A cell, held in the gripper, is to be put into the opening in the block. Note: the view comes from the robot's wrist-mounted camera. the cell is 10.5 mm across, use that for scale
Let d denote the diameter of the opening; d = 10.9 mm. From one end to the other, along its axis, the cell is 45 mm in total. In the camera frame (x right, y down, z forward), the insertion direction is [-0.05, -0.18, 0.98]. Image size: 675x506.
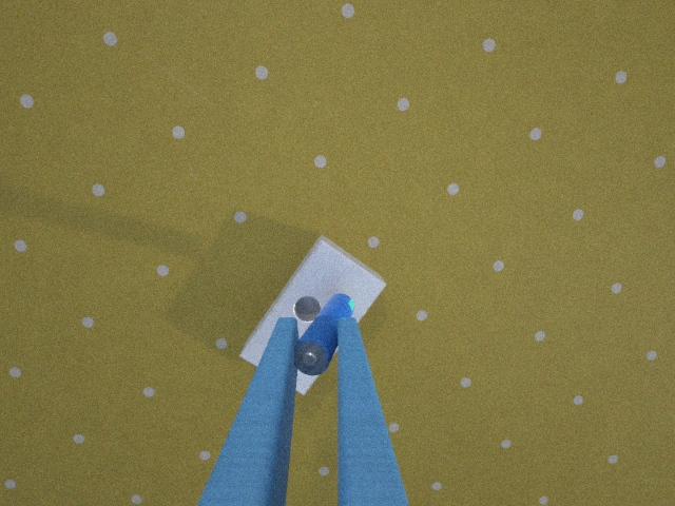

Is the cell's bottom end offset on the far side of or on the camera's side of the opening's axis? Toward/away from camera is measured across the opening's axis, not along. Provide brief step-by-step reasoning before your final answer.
Tip at (341, 306), opening at (307, 309)
Gap along the axis ≈ 10.6 mm
Pushed straight in, it lands at (339, 297)
Its miss has a component of 10.5 px towards the camera
Scale that way ≈ 2.3 px/mm
Offset = 10.5 / 2.3 = 4.6 mm
=> camera's side
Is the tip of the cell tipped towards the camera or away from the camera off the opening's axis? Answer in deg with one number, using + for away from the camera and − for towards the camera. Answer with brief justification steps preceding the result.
Tip at (341, 306)
30 mm back along its center line: (322, 336)
If it were straight, that would be at (347, 338)
The difference has a component of 1.5 px towards the camera
At about 3.1 px/mm, that's 1.5 / 3.1 = 0.5 mm
Its tail end leans asin(0.5 / 30) = 1° that way, so its tip points away from the camera
=> 1
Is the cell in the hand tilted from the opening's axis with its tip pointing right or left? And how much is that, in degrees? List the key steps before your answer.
Tip at (341, 306)
30 mm back along its center line: (322, 336)
If it were straight, that would be at (347, 338)
The difference has a component of 24.2 px left
At about 3.3 px/mm, that's 24.2 / 3.3 = 7.3 mm
Its tail end leans asin(7.3 / 30) = 14° that way, so its tip points right
=> right, 14°
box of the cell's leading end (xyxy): [328, 293, 354, 318]
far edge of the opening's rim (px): (307, 321)
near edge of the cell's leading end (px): (340, 293)
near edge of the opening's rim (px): (306, 296)
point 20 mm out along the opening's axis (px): (305, 328)
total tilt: 14°
